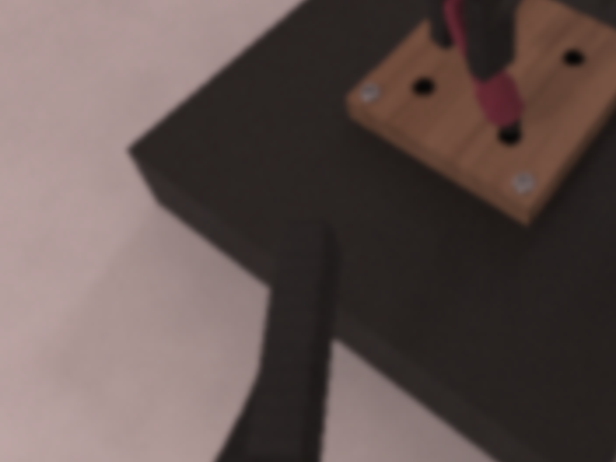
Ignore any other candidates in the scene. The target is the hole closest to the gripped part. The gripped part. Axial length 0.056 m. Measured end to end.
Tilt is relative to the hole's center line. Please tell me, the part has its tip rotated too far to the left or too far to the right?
Too far to the right.
